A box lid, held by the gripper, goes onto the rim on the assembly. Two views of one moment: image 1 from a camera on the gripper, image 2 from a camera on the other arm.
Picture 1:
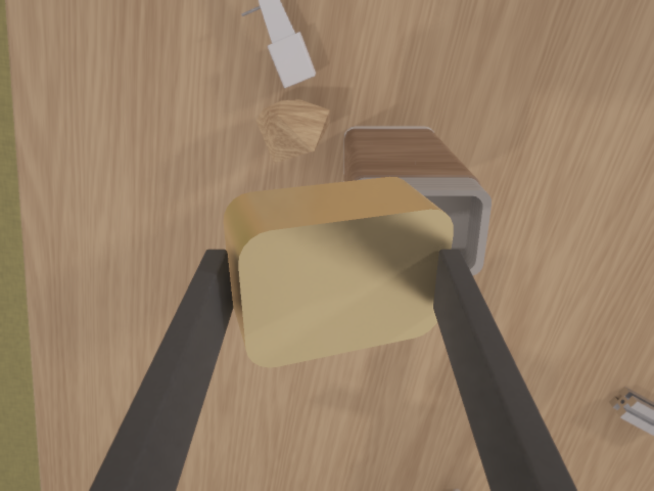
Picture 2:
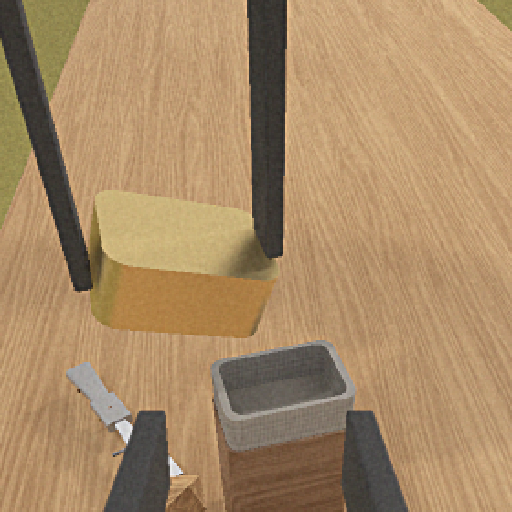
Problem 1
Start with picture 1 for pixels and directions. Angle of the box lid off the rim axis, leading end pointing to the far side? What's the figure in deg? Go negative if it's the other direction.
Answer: -9

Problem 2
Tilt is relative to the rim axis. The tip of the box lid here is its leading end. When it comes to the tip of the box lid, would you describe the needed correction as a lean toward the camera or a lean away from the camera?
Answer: Away

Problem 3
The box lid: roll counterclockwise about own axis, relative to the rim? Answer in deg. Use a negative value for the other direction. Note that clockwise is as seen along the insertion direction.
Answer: 0

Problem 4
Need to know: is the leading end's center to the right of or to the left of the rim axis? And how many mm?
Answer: left, 29 mm

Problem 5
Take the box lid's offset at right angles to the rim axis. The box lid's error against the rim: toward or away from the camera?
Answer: Toward

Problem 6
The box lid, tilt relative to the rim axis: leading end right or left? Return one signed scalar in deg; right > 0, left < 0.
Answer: -17

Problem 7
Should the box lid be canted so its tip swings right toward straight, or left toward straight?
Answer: Right

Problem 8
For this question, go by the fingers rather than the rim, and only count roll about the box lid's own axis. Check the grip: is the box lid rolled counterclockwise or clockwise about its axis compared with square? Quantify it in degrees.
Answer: clockwise, 1°
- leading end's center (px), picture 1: (322, 247)
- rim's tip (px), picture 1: (419, 234)
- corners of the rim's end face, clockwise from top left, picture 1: (353, 190), (493, 190), (481, 276), (351, 276)
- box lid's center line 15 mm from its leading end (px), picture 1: (341, 275)
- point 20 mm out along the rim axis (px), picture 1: (430, 259)
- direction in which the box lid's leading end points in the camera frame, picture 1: [-0.32, -0.47, 0.82]
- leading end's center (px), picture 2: (172, 295)
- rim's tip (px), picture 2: (281, 377)
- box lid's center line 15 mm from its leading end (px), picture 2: (182, 254)
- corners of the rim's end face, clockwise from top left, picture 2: (208, 361), (329, 338), (359, 395), (227, 423)
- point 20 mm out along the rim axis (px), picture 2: (281, 332)
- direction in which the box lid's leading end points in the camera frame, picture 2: [-0.30, 0.65, 0.70]
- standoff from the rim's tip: 34 mm
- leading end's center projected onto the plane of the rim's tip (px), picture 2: (184, 376)
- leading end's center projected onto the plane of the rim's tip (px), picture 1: (324, 206)

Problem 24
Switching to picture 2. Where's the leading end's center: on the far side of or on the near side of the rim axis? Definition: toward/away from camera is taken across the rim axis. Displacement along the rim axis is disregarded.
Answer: far side
